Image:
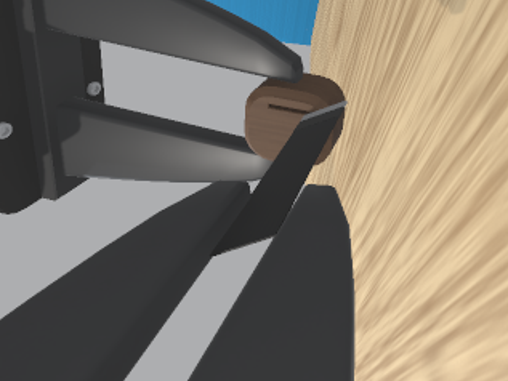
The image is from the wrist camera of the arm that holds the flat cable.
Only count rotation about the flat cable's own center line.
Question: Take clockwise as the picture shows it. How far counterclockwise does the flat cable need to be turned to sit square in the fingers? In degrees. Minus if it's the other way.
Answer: -21.9
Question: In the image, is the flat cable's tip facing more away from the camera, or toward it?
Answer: away
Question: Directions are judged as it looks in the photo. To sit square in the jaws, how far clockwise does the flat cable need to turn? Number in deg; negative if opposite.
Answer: +21.9
